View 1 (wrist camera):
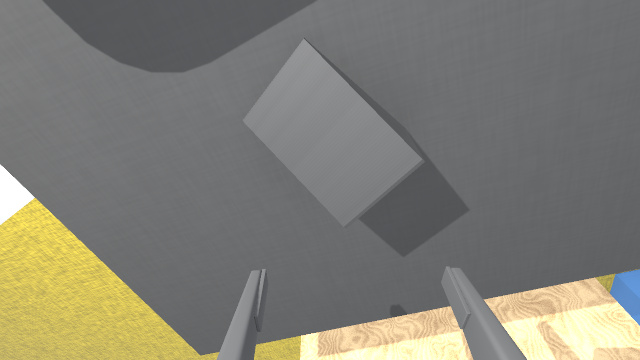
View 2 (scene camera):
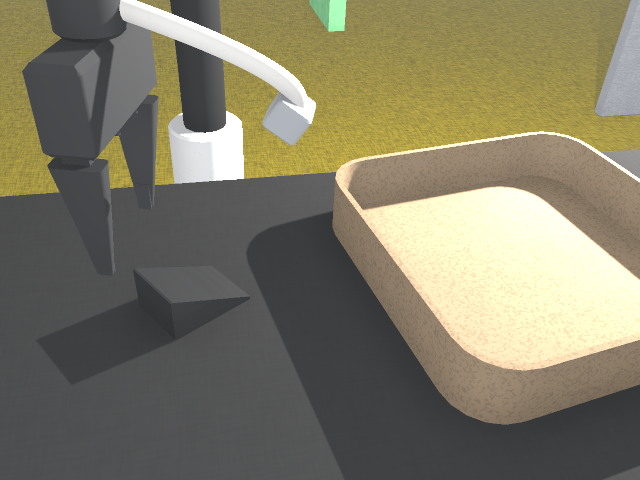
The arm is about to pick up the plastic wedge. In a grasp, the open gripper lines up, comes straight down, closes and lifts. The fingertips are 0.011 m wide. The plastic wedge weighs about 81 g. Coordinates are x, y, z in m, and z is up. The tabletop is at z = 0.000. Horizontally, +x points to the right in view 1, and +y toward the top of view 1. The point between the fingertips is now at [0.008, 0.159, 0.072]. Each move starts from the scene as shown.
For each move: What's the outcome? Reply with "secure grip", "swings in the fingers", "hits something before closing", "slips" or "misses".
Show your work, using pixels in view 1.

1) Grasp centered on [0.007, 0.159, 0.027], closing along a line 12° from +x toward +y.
Open fingertips: [278, 223] and [416, 200]
Their height above the table: 0.027 m
Way in: clear.
The fingers overlap it by 0.012 m from their tips.
They meet a corner or a slope.
That's too steep for friction to hold.
Answer: slips

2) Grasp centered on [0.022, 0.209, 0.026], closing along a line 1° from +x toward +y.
Open fingertips: [299, 133] and [461, 131]
Their height above the table: 0.026 m
Way in: clear.
The fingers overlap it by 0.011 m from their tips.
They meet a corner or a slope.
That's too steep for friction to hold.
Answer: slips
